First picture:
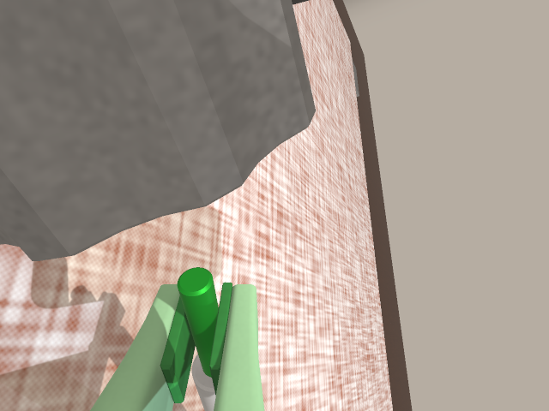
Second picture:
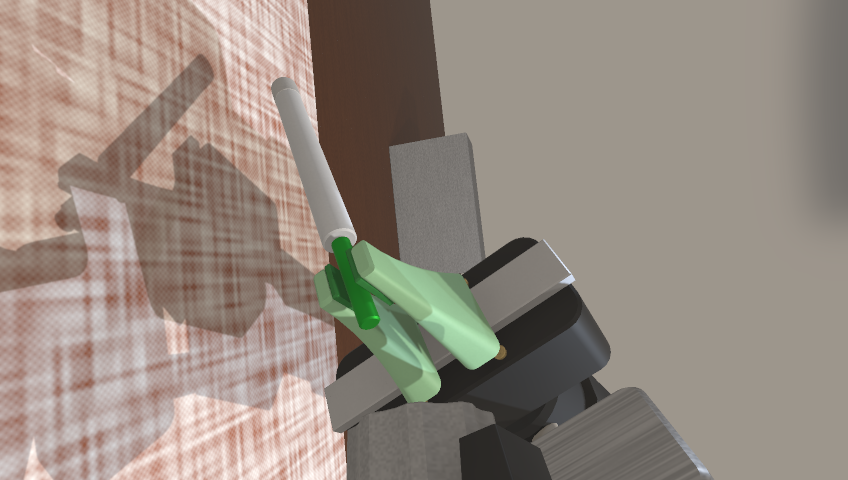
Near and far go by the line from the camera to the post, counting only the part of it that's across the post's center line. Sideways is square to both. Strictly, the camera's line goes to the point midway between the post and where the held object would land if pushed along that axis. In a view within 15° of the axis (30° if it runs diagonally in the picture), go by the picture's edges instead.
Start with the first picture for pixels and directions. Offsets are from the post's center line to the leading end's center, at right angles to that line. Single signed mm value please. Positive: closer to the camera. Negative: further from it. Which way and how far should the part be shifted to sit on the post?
-5
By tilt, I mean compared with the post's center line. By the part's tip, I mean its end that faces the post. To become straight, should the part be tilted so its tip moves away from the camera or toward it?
It should be tilted so its tip moves away from the camera.
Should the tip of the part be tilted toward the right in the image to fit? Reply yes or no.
no
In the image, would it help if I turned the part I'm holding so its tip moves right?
No
